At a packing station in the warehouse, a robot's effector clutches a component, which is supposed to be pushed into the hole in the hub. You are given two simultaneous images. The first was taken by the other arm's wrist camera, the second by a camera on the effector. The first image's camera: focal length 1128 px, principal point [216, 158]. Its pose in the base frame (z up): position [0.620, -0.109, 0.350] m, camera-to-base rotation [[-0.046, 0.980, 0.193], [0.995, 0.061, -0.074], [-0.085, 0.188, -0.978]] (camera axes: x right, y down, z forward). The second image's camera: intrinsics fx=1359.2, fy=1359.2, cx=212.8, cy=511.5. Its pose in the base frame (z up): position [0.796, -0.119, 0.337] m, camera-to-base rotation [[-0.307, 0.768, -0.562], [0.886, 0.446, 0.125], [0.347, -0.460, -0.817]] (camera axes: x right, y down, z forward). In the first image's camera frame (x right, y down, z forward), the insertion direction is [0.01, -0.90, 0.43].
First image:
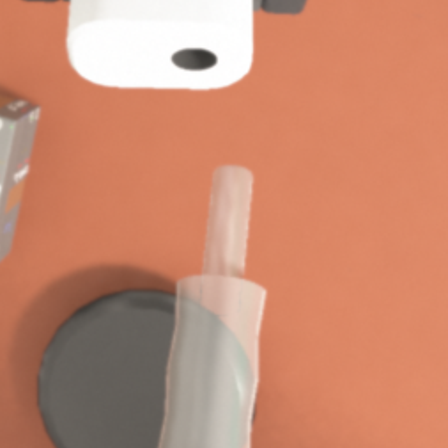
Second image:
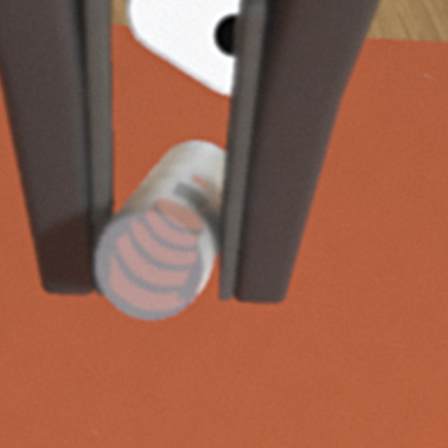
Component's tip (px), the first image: [233, 171]
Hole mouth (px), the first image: [194, 59]
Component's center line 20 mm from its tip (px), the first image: [218, 317]
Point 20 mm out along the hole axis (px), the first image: [190, 209]
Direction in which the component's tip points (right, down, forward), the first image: [0.10, -0.92, 0.38]
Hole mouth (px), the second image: [234, 35]
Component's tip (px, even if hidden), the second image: [206, 168]
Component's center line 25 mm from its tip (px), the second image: [189, 197]
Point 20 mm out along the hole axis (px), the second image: [240, 43]
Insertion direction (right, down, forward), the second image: [-0.03, -0.38, 0.93]
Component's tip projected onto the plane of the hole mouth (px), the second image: [205, 161]
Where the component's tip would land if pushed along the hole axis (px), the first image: [233, 123]
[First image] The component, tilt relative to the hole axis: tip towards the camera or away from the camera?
Towards
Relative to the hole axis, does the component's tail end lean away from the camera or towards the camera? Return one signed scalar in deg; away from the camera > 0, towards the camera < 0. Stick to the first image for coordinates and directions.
3.2
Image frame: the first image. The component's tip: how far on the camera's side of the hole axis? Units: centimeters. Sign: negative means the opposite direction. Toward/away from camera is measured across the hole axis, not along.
-1.7
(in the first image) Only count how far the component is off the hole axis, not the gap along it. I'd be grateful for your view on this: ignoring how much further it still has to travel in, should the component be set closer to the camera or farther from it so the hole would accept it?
closer
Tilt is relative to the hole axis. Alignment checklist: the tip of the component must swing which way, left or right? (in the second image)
left
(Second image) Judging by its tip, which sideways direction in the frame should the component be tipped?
Left
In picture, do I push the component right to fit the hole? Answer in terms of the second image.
Yes
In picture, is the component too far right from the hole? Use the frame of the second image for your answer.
No
